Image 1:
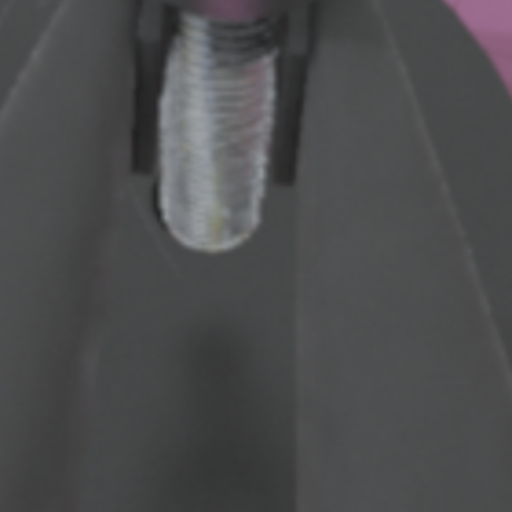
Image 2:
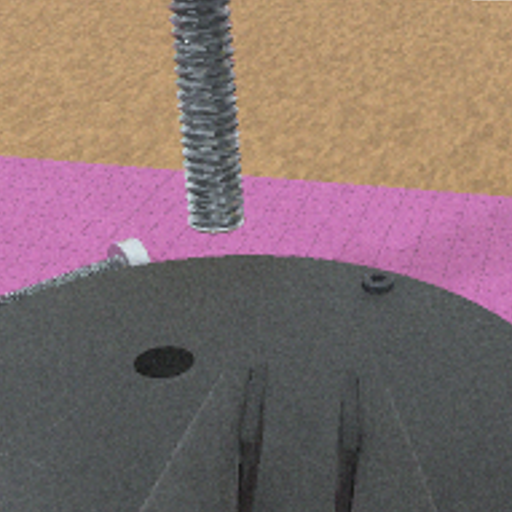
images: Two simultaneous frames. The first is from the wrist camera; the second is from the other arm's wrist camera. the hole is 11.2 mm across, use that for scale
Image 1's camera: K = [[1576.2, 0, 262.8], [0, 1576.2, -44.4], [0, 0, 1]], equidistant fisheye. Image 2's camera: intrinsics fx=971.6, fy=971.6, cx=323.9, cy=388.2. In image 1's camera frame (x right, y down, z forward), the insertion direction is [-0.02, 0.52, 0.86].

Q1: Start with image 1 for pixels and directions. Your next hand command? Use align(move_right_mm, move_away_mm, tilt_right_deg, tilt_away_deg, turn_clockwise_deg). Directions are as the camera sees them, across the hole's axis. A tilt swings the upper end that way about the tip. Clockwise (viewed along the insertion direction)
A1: align(-1.4, 11.8, -2, 0, 0)
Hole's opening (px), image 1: [197, 197]
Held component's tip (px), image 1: [210, 207]
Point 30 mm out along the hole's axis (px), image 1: [192, 86]
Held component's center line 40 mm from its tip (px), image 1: [226, 17]
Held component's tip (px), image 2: [217, 224]
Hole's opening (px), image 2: [163, 361]
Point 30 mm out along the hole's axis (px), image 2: [145, 210]
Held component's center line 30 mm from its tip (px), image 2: [203, 43]
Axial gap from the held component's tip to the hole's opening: 0.0259 m
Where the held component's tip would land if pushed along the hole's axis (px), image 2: [227, 352]
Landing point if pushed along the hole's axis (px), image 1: [213, 290]
